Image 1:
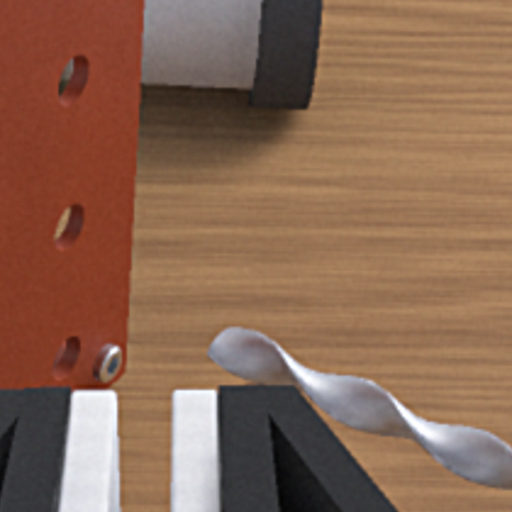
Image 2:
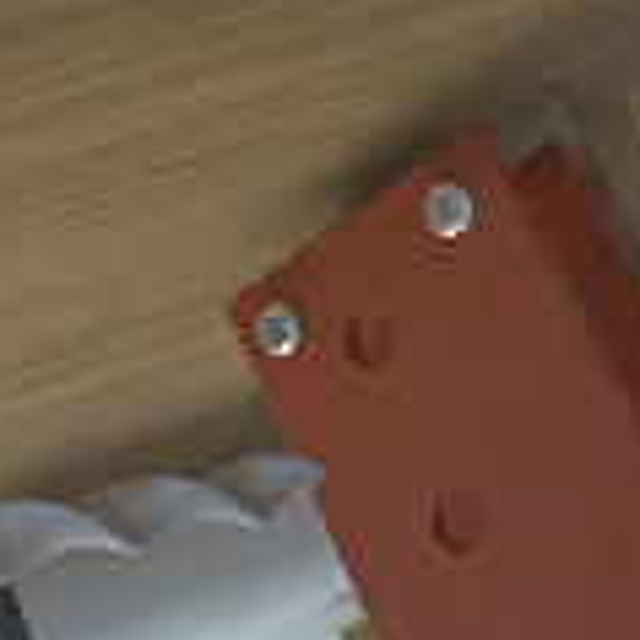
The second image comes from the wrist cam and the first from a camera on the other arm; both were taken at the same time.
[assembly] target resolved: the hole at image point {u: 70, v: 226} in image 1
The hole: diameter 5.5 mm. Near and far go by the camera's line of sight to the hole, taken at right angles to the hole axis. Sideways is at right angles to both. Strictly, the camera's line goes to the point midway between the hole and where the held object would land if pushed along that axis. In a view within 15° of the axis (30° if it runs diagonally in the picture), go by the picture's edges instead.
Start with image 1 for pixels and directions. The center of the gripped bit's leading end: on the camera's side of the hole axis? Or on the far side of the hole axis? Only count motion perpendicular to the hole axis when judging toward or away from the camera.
far side
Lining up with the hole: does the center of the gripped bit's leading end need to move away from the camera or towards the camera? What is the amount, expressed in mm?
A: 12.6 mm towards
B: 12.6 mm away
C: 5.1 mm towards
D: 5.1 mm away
C
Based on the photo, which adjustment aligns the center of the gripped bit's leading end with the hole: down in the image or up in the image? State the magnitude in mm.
4.9 mm up
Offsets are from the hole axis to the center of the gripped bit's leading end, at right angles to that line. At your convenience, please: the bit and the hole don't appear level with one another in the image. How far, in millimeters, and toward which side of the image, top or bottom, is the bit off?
Toward the bottom, 4.9 mm
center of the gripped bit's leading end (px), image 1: (219, 342)
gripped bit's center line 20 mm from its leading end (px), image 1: (386, 415)
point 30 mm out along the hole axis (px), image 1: (308, 329)
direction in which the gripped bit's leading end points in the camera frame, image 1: [-0.81, -0.37, 0.46]
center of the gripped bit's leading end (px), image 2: (297, 482)
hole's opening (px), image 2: (459, 522)
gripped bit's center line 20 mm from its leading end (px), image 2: (126, 518)
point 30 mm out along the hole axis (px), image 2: (259, 587)
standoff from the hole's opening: 19.5 mm
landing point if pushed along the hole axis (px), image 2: (420, 454)
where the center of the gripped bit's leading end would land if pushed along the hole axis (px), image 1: (71, 276)
